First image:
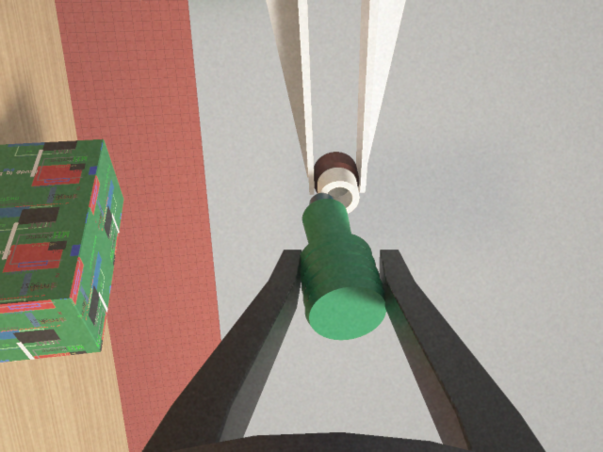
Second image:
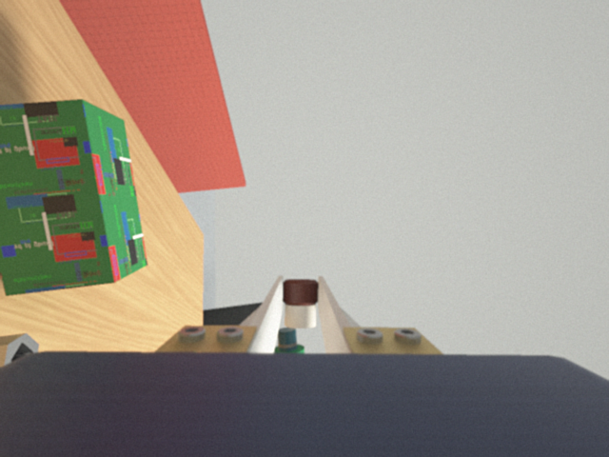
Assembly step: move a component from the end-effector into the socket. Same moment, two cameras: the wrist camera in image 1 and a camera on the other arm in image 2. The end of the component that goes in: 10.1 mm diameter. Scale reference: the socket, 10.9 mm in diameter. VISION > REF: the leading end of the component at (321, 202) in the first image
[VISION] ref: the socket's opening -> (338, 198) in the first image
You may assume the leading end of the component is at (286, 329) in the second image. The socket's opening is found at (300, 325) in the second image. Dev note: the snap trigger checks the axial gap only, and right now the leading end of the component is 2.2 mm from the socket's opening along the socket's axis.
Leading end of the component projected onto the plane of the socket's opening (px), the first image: (321, 199)
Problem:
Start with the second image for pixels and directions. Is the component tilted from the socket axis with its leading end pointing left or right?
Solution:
Left
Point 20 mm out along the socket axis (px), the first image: (343, 228)
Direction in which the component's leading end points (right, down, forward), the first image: [-0.10, -0.61, 0.79]
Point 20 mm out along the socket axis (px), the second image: (299, 364)
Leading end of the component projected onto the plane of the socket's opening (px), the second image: (286, 325)
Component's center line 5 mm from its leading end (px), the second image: (287, 339)
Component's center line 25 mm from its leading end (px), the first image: (330, 242)
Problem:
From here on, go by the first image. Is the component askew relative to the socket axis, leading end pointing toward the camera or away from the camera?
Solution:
Toward
